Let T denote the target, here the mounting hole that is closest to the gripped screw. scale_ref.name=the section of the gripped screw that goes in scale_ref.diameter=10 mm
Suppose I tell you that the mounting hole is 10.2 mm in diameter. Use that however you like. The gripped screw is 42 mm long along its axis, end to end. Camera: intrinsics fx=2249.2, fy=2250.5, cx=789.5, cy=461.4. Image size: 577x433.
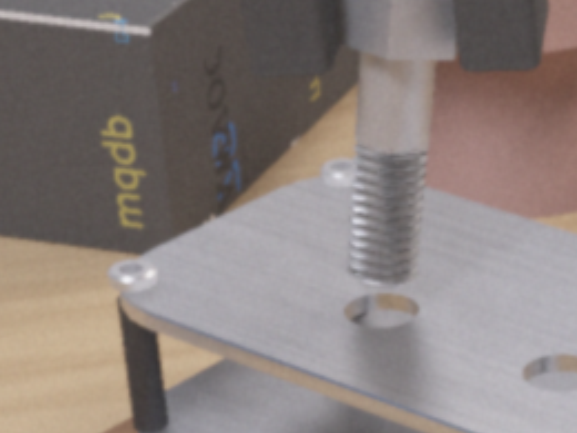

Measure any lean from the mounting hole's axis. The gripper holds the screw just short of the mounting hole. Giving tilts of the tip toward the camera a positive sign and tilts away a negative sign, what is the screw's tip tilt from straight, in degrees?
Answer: +5°
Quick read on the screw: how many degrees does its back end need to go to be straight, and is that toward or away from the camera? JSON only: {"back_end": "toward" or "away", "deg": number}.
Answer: {"back_end": "toward", "deg": 5}
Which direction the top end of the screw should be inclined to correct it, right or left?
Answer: It should be inclined to the left.
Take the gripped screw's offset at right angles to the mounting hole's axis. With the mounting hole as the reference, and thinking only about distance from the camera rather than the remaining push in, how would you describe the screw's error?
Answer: Further from the camera than the target
